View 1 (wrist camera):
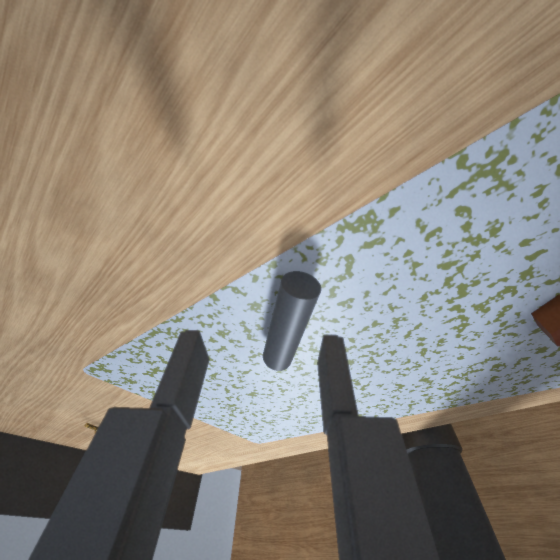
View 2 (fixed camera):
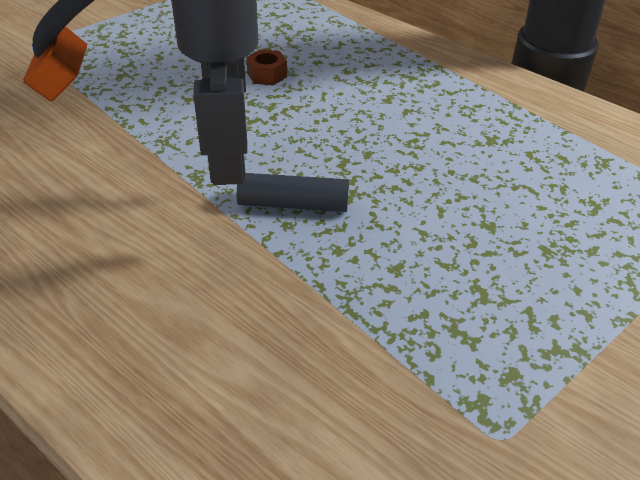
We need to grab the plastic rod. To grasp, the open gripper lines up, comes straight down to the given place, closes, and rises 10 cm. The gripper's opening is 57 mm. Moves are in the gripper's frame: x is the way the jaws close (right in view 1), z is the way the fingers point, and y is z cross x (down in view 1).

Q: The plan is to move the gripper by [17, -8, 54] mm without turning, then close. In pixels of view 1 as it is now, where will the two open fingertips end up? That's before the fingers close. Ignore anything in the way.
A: [251, 267] and [340, 270]

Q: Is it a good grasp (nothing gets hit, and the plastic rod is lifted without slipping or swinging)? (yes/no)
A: no

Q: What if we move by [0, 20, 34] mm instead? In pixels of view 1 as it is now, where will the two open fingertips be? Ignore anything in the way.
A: [224, 319] and [311, 321]

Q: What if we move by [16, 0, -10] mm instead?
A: [233, 366] and [355, 370]
